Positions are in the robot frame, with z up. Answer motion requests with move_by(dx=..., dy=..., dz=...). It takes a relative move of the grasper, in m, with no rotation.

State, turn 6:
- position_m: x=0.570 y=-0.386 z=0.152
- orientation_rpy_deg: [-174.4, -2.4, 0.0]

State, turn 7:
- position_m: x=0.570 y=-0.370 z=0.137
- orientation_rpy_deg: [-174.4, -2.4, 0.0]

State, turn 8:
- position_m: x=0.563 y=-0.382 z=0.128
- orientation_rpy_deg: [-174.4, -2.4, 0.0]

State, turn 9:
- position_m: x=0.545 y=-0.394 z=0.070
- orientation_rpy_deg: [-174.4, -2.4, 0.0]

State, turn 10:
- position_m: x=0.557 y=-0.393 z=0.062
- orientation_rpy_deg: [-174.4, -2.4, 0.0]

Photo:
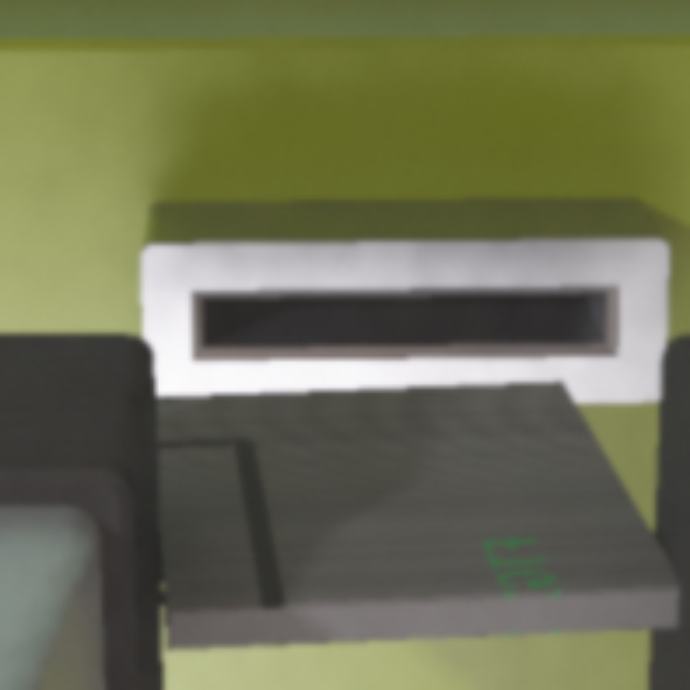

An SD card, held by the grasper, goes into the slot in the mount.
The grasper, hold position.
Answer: move_by(dx=0.000, dy=0.000, dz=0.000)

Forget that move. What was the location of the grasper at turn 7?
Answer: x=0.570 y=-0.370 z=0.137
